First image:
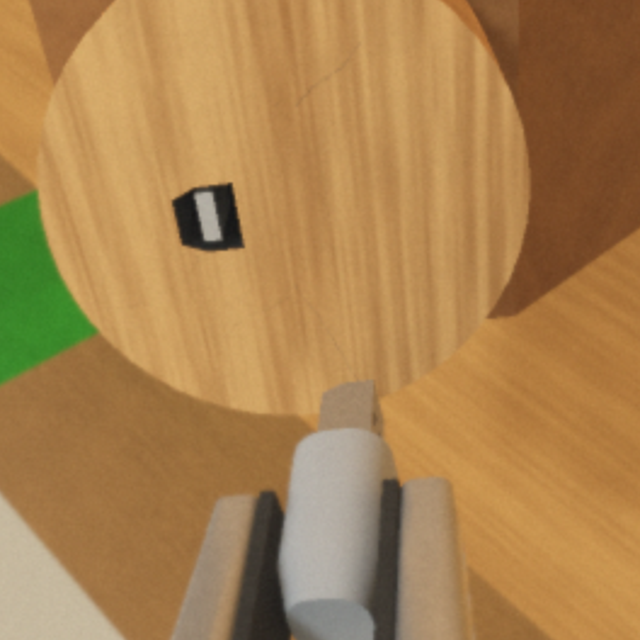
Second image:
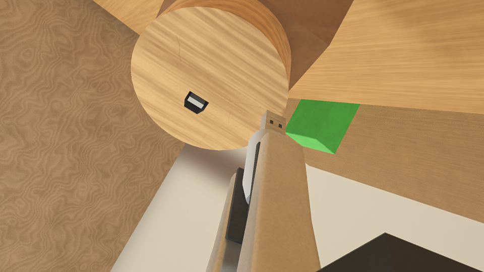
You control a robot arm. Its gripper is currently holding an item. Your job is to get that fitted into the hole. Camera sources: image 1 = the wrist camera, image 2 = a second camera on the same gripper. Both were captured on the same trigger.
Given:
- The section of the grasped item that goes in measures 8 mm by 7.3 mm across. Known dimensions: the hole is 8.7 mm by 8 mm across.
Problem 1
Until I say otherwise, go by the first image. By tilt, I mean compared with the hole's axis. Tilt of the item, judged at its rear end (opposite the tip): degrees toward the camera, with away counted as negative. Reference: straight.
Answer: -6°
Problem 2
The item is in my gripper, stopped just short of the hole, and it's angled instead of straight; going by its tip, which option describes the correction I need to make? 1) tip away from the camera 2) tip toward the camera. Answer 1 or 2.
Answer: 1
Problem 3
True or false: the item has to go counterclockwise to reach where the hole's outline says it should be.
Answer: False.
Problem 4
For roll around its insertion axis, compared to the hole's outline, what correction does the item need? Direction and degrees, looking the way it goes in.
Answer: Clockwise 6°
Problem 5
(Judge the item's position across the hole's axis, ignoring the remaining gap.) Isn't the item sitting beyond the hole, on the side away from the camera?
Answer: Yes
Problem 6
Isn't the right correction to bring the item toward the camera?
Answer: Yes
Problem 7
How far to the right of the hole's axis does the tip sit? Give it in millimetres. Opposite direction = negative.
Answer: 21.6
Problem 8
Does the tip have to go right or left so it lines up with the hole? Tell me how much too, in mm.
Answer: 21.6 mm left
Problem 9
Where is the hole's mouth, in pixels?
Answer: (207, 219)
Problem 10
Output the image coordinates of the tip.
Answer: (353, 403)
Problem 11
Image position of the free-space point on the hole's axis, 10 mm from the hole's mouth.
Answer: (196, 256)
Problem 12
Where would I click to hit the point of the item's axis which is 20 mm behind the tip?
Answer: (342, 513)
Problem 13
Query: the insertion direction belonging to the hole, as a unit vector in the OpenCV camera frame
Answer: [0.06, -0.62, 0.78]
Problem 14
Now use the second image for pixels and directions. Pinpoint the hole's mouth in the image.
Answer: (194, 103)
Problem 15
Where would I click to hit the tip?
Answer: (271, 119)
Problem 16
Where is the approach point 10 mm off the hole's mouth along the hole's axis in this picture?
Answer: (187, 117)
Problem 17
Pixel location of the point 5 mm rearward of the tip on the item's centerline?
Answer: (271, 129)
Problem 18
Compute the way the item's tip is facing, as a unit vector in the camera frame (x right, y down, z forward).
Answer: [0.12, -0.69, 0.71]
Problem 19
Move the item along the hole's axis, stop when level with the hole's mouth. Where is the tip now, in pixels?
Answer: (272, 113)
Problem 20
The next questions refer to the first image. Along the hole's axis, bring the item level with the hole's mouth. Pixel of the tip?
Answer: (352, 384)
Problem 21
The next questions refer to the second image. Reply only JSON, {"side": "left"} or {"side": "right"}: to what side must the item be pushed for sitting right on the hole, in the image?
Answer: {"side": "left"}
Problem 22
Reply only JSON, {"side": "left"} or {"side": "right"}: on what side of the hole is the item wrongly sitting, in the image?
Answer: {"side": "right"}
